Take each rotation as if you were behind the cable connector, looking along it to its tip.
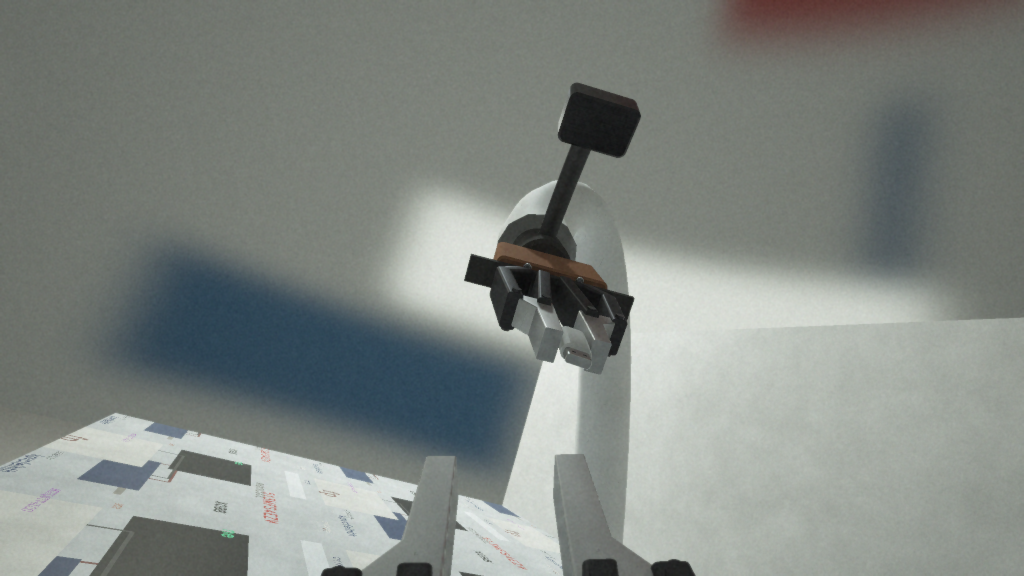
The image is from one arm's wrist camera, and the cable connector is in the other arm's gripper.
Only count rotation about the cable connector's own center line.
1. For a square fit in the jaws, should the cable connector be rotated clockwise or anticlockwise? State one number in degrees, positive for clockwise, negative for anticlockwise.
5
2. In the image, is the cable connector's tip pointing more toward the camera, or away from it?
Toward
